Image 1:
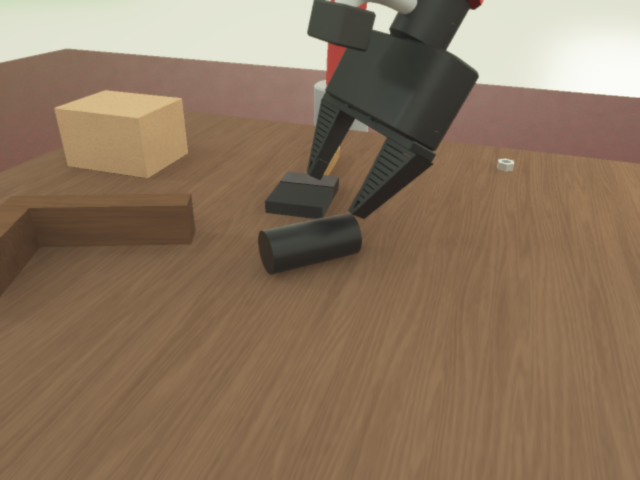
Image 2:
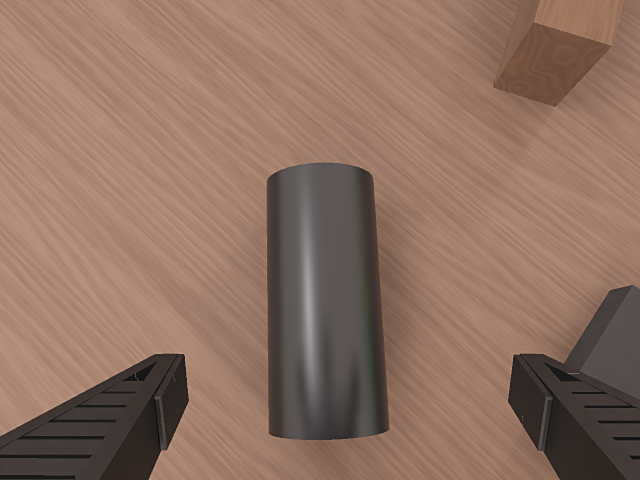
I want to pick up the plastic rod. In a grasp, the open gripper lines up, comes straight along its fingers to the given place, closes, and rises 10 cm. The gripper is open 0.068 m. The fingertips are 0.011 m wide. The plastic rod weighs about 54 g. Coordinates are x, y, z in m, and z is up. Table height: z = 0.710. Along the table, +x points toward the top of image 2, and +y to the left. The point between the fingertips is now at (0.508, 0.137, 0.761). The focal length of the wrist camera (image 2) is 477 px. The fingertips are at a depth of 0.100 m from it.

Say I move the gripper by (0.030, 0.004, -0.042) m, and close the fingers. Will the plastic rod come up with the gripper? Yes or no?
Yes

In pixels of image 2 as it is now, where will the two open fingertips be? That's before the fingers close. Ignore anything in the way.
(216, 272) and (435, 272)

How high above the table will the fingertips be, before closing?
0.009 m

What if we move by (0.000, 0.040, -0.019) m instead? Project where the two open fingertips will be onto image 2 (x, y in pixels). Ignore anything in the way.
(49, 374) and (322, 374)

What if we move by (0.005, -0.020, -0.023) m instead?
(288, 354) and (551, 354)

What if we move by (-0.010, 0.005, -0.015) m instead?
(178, 418) and (466, 419)

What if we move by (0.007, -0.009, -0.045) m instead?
(257, 347) and (480, 347)
